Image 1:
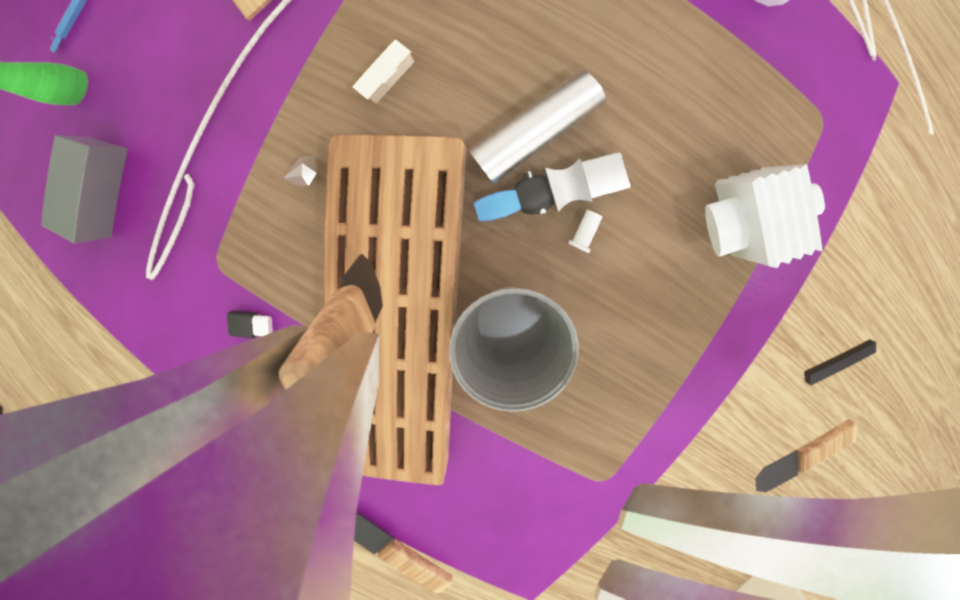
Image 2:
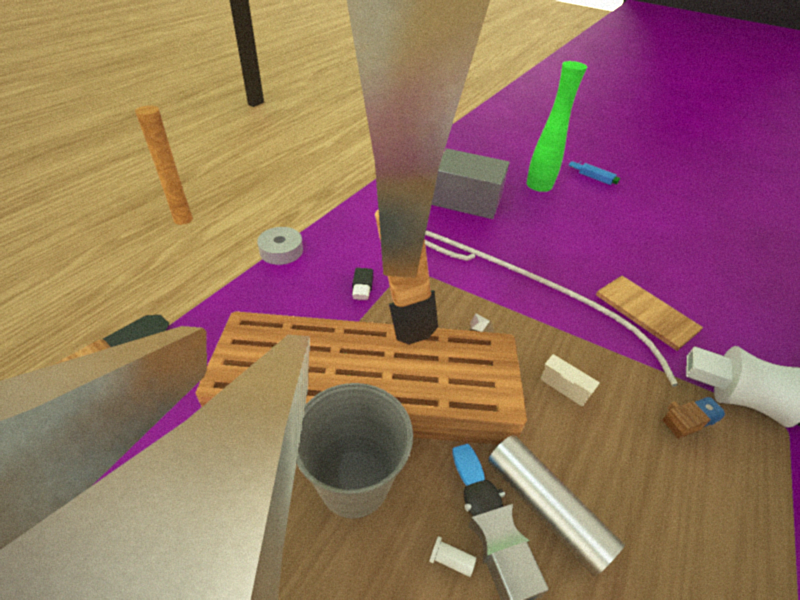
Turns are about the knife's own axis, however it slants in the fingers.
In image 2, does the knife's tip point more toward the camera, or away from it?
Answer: away
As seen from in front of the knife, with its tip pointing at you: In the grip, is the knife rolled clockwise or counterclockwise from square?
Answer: clockwise
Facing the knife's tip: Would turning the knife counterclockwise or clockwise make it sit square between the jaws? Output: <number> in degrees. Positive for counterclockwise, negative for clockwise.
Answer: 20
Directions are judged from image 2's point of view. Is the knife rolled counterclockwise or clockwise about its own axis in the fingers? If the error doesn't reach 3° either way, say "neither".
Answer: counterclockwise
